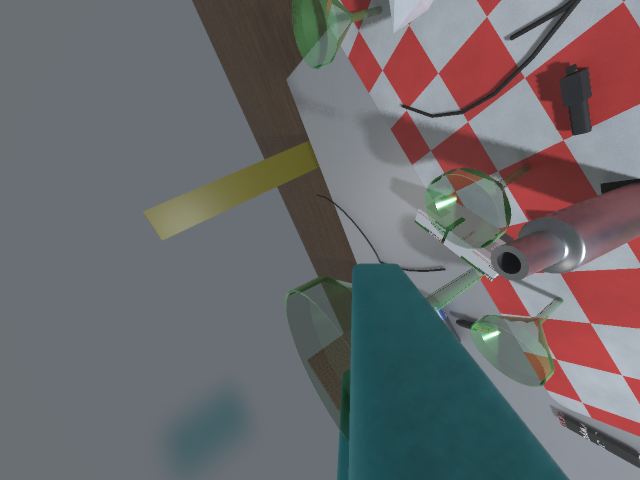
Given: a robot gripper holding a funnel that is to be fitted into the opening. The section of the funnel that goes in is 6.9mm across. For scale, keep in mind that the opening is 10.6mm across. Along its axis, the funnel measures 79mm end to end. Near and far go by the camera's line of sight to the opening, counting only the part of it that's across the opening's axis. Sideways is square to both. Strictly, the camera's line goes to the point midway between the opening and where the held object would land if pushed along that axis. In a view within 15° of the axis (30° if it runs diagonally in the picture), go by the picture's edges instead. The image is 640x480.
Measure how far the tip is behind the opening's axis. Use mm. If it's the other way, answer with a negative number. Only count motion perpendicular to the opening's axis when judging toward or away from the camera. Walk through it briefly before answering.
Tip at (476, 273), opening at (508, 263)
Gap along the axis ≈ 17.7 mm
Pushed straight in, it lands at (503, 261)
Its miss has a component of 3.6 px away from the viewer
Scale that way ≈ 1.96 px/mm
Offset = 3.6 / 1.96 = 1.8 mm
Answer: 1.8

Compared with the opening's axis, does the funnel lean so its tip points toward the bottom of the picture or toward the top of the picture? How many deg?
7 degrees up

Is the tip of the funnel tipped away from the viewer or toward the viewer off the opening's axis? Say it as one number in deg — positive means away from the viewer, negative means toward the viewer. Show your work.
Tip at (476, 273)
50 mm back along its center line: (394, 329)
If it were straight, that would be at (381, 314)
The difference has a component of 4.4 px toward the viewer
At about 1.22 px/mm, that's 4.4 / 1.22 = 3.6 mm
Its rear end leans asin(3.6 / 50) = 4° that way, so its tip points away from the viewer
Answer: 4
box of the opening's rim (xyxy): [497, 251, 521, 274]
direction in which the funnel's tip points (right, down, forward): [0.84, -0.34, 0.43]
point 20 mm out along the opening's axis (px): (477, 276)
